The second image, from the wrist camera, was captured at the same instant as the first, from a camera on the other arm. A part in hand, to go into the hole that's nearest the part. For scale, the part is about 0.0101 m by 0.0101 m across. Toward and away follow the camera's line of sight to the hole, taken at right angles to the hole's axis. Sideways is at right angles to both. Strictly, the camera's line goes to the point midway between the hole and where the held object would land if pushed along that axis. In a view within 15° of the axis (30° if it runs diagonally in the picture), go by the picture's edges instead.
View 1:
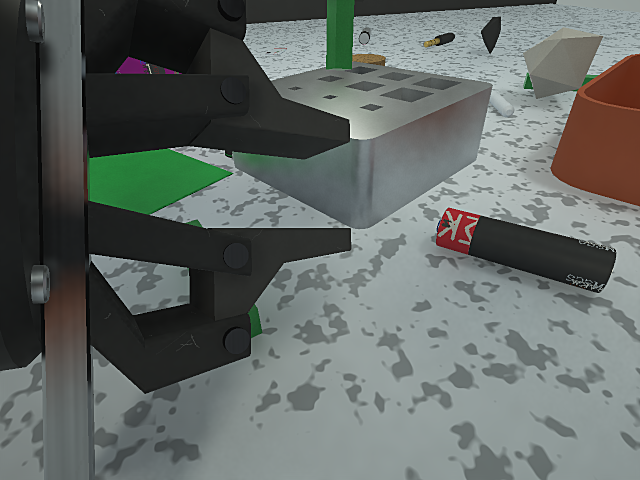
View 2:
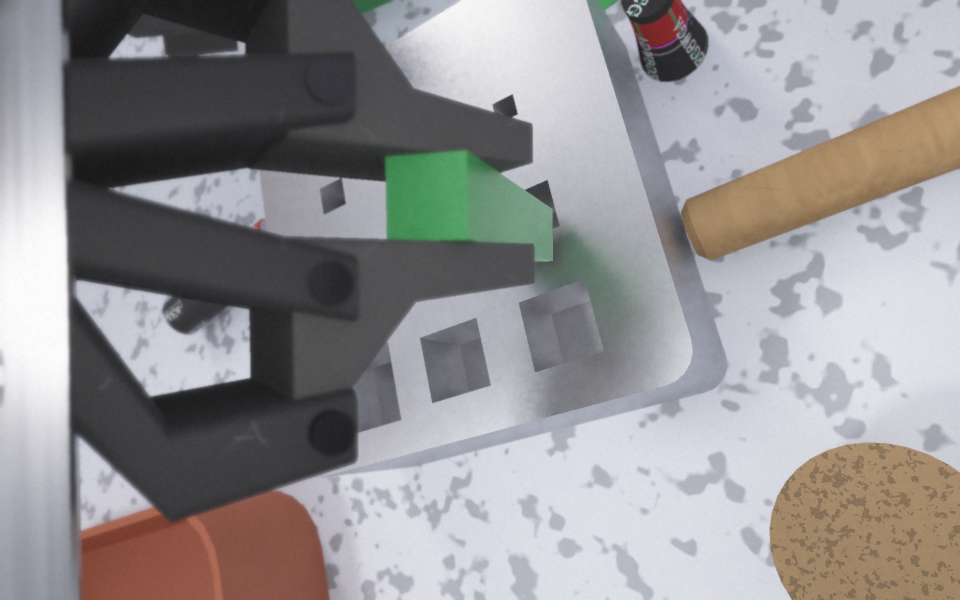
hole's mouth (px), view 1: [330, 78]
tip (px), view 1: [338, 69]
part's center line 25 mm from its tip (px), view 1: [340, 15]
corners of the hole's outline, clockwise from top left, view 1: [316, 79], [330, 75], [343, 78], [330, 82]
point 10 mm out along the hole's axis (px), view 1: [329, 57]
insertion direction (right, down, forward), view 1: [0.04, 0.81, 0.59]
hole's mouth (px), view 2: [530, 212]
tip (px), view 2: [527, 236]
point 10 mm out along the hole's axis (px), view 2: [508, 198]
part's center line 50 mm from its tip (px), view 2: [440, 202]
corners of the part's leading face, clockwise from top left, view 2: [502, 211], [552, 209], [553, 261], [502, 262]
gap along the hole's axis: 3.6 mm
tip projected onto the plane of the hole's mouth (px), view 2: [534, 240]
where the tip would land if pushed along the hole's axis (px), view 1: [338, 76]

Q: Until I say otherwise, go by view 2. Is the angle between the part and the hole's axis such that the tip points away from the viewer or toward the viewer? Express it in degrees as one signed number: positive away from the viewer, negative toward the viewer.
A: 16

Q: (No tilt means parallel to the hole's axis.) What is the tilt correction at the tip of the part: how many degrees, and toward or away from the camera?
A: 16° toward the camera

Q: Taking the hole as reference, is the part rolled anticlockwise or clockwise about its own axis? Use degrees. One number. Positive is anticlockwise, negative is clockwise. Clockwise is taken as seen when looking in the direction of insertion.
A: -17

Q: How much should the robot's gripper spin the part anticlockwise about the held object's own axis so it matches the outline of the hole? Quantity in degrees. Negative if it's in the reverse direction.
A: 17

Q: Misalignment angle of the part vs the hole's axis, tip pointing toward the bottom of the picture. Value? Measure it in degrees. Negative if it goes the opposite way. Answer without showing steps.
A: -1

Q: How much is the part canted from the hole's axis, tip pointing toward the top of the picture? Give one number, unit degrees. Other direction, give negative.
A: 1

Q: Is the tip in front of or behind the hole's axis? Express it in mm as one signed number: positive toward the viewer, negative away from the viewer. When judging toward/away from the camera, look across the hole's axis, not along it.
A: 4.1

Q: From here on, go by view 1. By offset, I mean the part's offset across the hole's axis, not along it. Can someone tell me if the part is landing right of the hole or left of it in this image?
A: It's landing right of it.

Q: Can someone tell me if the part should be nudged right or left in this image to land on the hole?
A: It should be nudged left.

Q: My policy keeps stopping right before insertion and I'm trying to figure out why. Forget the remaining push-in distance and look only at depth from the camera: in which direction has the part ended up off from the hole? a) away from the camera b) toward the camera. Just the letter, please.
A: a

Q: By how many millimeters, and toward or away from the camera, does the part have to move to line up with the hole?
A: 3.8 mm toward the camera.
